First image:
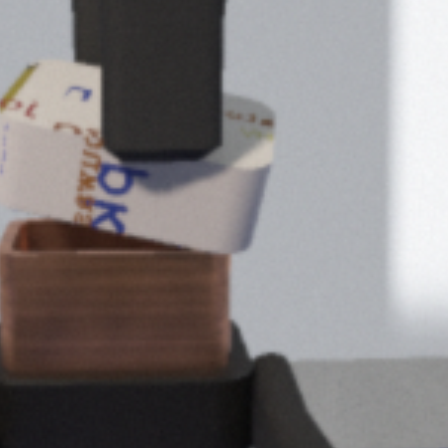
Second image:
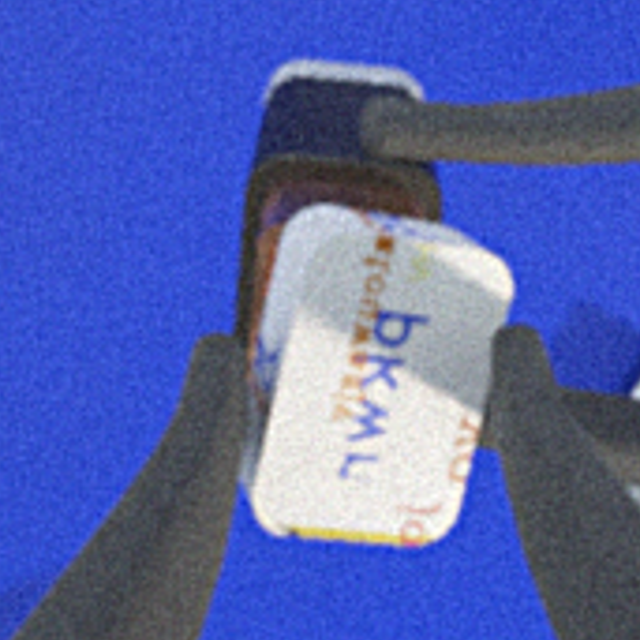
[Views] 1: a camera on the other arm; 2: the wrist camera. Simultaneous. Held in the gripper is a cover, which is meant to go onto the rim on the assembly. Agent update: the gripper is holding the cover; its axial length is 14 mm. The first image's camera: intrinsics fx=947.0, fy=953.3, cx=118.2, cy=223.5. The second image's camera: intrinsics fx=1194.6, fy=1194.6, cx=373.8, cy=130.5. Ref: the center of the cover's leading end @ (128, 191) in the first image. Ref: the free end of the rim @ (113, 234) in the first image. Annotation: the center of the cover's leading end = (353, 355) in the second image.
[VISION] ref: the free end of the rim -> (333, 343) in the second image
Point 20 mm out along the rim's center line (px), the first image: (112, 111)
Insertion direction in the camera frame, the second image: [-0.02, -0.30, 0.95]
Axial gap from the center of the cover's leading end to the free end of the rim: 7.6 mm
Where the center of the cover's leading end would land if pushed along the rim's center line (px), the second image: (353, 330)
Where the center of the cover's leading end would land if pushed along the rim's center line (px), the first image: (129, 238)
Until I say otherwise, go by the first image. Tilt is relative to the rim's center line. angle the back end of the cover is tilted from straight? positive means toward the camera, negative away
+16°
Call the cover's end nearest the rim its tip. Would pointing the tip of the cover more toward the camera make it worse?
No
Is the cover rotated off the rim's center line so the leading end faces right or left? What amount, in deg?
Left, 9°
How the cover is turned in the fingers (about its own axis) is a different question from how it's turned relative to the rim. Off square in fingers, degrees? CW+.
+15°
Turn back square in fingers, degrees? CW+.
-15°
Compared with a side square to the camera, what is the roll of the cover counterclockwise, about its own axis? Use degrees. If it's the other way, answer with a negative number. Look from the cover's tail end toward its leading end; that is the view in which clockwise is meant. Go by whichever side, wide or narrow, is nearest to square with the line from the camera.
-5
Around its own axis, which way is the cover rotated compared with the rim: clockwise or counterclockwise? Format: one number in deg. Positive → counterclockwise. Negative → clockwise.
-9
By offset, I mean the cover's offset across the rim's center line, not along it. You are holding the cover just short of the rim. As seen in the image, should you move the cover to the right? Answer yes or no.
No
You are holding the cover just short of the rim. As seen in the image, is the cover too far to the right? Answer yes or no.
Yes
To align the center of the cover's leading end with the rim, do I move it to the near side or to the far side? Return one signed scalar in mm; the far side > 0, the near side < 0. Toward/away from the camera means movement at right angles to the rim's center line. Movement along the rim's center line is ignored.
2.7
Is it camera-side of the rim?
Yes.
